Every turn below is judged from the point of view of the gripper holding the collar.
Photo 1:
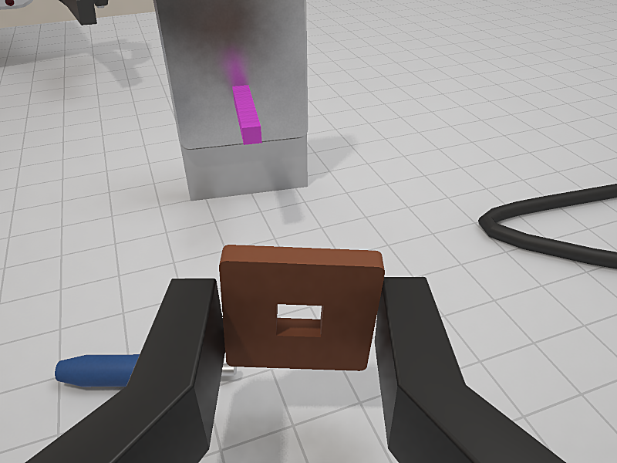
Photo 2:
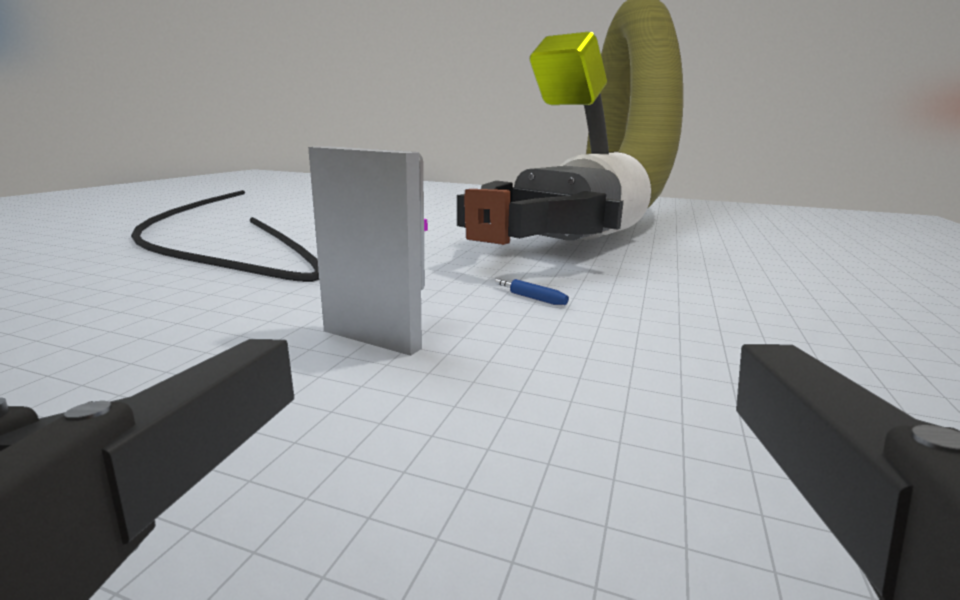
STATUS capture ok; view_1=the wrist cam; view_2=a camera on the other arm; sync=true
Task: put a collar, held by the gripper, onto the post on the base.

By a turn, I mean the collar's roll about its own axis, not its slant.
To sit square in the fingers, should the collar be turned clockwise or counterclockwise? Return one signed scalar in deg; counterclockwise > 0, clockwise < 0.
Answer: +3.6
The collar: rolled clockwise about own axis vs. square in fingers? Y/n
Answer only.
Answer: yes
